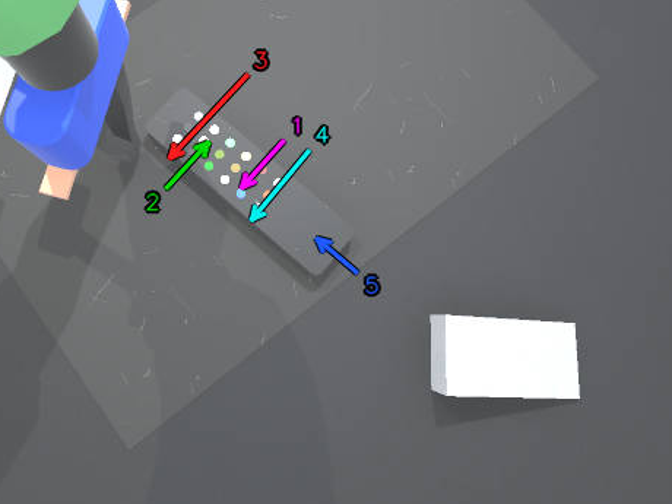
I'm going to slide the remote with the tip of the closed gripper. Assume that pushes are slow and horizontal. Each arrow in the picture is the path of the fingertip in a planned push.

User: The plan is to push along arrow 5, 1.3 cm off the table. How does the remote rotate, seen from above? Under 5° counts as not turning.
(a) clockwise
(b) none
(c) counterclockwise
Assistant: b
